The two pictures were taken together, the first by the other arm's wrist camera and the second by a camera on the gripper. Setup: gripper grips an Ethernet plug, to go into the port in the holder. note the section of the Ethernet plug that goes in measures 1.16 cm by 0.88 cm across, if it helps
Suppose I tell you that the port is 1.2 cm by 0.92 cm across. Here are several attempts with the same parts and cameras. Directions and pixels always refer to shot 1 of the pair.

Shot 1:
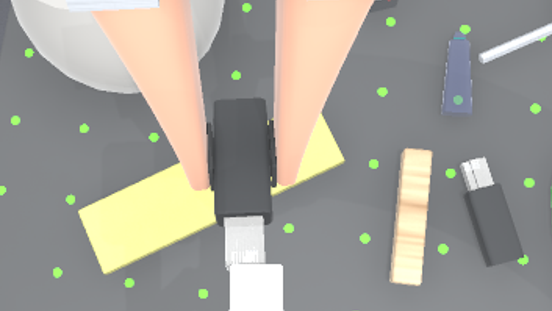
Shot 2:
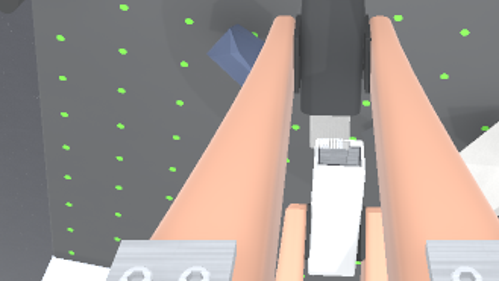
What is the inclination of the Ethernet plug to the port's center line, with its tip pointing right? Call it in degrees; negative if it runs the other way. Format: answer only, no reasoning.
2.3
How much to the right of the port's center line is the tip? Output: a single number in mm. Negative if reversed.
-3.1
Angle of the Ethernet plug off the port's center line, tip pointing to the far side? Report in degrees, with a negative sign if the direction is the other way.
-0.1
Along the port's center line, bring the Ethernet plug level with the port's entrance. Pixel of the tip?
(245, 273)

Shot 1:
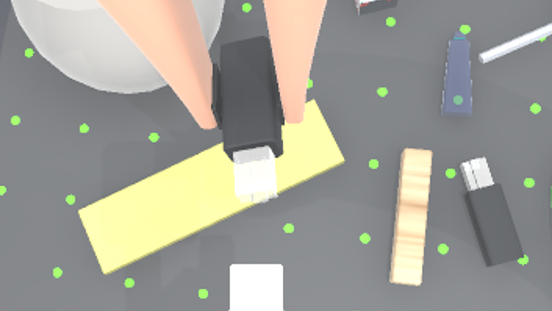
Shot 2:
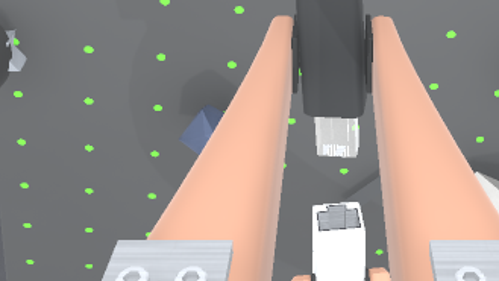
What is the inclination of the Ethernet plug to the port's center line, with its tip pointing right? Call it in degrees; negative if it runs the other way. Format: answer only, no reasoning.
3.1
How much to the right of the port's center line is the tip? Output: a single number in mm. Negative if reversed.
0.0
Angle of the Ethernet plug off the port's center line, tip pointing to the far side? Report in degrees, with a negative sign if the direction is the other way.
-1.6
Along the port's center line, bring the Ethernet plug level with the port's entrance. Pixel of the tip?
(256, 271)

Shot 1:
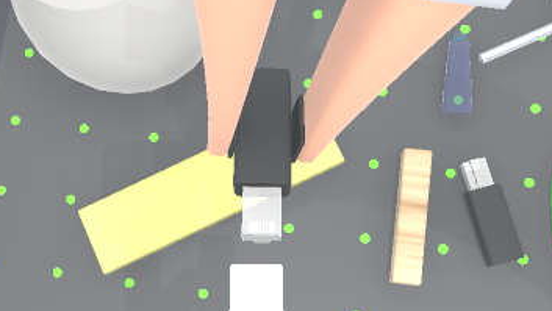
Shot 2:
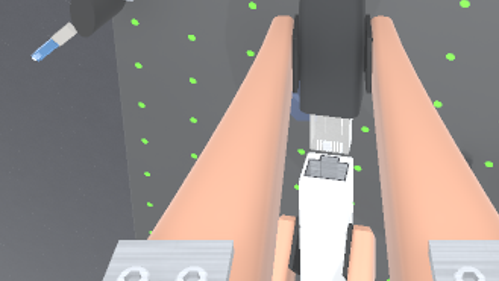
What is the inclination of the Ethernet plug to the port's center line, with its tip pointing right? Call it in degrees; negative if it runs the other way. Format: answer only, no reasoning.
-0.9
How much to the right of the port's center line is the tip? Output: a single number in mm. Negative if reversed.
1.5
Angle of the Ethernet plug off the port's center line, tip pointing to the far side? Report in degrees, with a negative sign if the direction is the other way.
1.5
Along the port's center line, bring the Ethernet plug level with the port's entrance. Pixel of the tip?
(261, 270)

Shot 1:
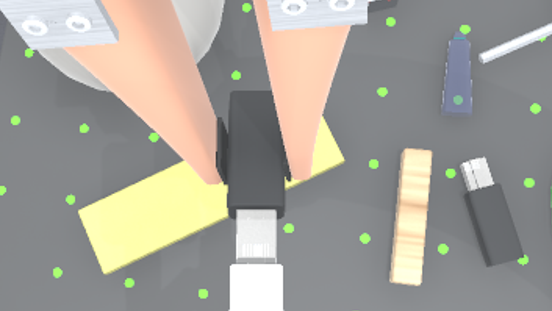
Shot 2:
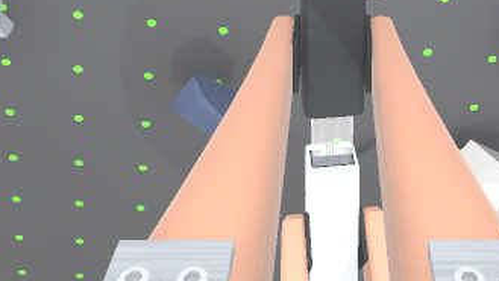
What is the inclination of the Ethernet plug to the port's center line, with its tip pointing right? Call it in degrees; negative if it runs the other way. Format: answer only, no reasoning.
0.0
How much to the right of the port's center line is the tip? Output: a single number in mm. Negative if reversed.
0.0
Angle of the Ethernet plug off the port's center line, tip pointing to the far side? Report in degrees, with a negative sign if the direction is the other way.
-0.1
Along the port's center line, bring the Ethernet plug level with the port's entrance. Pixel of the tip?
(256, 270)

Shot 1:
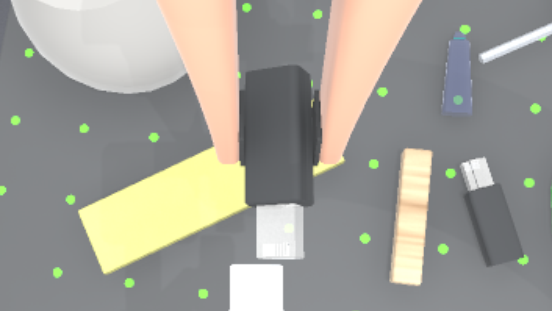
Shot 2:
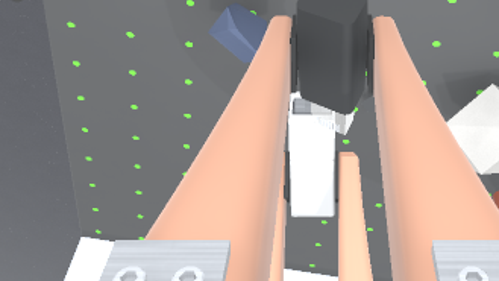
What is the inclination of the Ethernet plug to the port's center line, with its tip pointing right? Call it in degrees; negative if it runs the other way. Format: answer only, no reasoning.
0.1
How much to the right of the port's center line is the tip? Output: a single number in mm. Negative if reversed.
6.9
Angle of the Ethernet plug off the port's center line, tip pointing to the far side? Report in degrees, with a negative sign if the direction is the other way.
13.6
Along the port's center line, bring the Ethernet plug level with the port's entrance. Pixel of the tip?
(280, 263)

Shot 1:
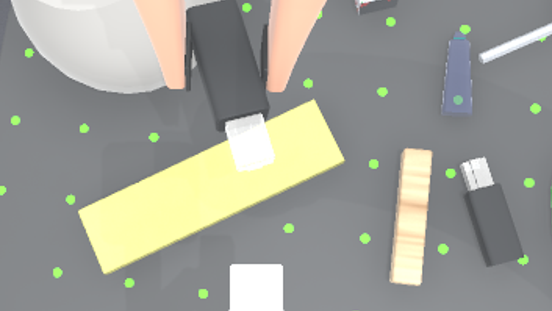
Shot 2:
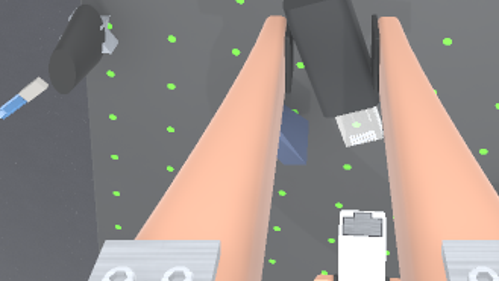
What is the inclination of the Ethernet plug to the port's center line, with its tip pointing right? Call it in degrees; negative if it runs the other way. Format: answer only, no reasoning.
16.1
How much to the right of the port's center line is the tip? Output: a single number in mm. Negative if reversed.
0.0
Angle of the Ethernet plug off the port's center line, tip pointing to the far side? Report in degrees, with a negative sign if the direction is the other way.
9.1
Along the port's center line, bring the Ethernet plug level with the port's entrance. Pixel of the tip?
(256, 270)
